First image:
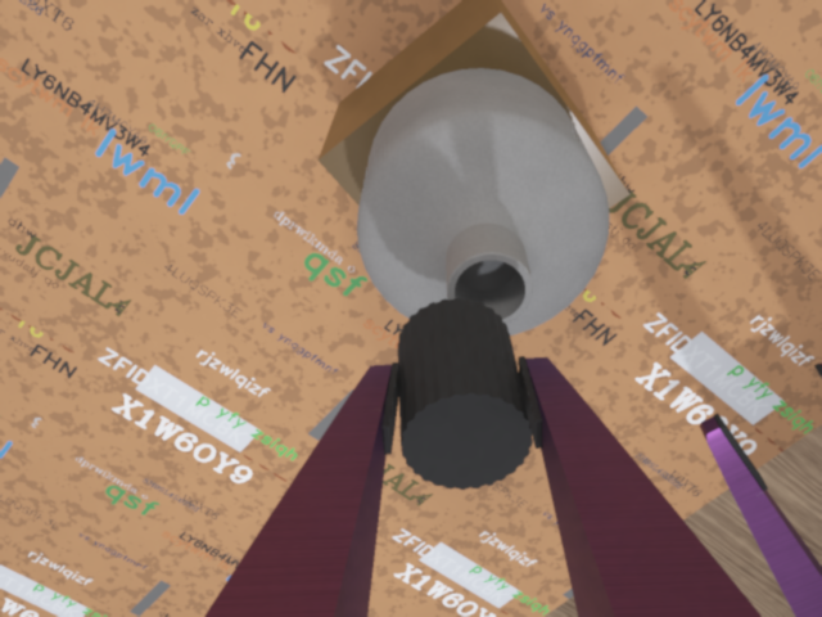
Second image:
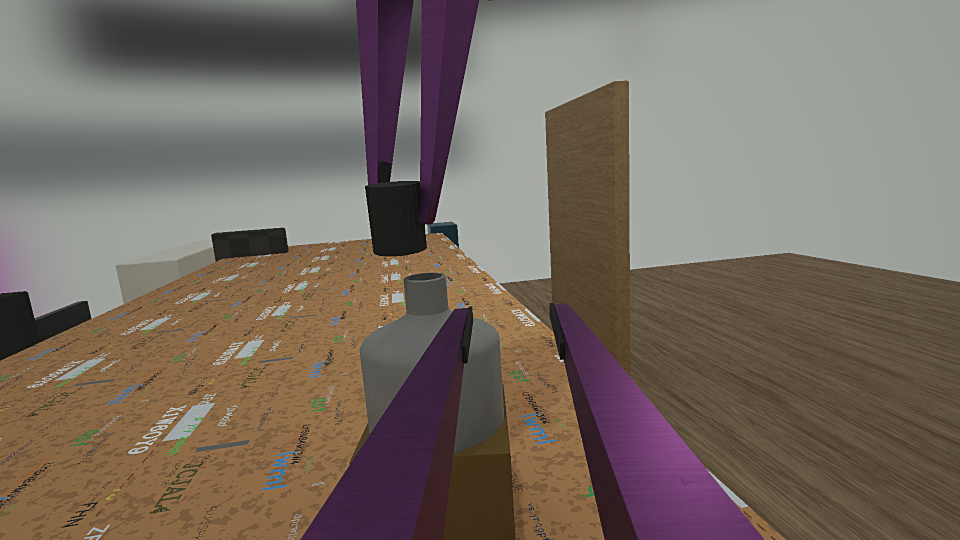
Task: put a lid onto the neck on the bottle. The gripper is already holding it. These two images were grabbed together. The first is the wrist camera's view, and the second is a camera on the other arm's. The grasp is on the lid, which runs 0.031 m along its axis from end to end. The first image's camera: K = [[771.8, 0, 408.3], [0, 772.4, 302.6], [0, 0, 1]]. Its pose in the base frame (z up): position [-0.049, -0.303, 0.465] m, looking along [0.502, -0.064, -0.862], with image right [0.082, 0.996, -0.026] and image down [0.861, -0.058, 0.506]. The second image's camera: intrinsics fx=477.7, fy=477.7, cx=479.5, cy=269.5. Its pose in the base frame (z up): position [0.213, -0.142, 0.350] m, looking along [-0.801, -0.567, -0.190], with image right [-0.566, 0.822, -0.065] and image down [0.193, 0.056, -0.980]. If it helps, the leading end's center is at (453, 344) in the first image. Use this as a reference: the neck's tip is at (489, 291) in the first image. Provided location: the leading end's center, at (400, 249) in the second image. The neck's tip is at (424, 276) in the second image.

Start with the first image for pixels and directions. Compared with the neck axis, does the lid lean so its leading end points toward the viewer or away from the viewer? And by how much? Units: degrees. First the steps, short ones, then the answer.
Leading end at (453, 344)
30 mm back along its center line: (466, 438)
If it were straight, that would be at (457, 430)
The difference has a component of 8.8 px away from the viewer
At about 4.02 px/mm, that's 8.8 / 4.02 = 2.2 mm
Its rear end leans asin(2.2 / 30) = 4° that way, so its leading end points toward the viewer
=> toward, 4°

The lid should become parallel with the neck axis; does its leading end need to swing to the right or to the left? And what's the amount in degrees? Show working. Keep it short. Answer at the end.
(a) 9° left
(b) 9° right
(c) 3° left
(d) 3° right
Leading end at (453, 344)
30 mm back along its center line: (466, 438)
If it were straight, that would be at (457, 430)
The difference has a component of 7.6 px to the right
At about 5.17 px/mm, that's 7.6 / 5.17 = 1.5 mm
Its rear end leans asin(1.5 / 30) = 3° that way, so its leading end points to the left
=> d

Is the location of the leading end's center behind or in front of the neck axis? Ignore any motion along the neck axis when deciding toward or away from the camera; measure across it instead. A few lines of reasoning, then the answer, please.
The first image: leading end at (453, 344), neck at (489, 291)
The second image: leading end at (400, 249), neck at (424, 276)
Let g be the gap along the axis, d the offset away from the first image's camera, and s the offset to the right in the first image
s ≈ -9.4 mm
In the first image it looks 10.9 mm out along the axis: 0.5 g + 0.87 d + 0.04 s = 10.9
In the second image it looks 14.0 mm out along the axis: 0.98 g - 0.15 d - 0.13 s = 14.0
Solving: g = 13.8 mm, d = 5.0 mm
=> behind

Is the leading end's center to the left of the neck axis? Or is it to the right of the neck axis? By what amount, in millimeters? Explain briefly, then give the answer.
Leading end at (453, 344), neck at (489, 291)
Gap along the axis ≈ 13.8 mm
Pushed straight on, it lands at (452, 313)
Its miss has a component of 39.2 px to the left
Scale that way ≈ 4.18 px/mm
Offset = 39.2 / 4.18 = 9.4 mm
=> left, 9.4 mm
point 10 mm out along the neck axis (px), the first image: (492, 313)
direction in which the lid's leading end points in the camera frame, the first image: [-0.03, -0.56, 0.83]
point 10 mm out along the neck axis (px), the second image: (422, 256)
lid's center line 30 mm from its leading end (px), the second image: (393, 187)
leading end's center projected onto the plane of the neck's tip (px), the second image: (403, 277)

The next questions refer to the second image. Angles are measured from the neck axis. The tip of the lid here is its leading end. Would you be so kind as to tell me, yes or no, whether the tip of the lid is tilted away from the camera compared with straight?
Yes

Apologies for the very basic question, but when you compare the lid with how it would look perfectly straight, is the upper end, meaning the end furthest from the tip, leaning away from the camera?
No

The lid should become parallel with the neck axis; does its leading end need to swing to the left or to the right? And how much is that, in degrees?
left, 1°
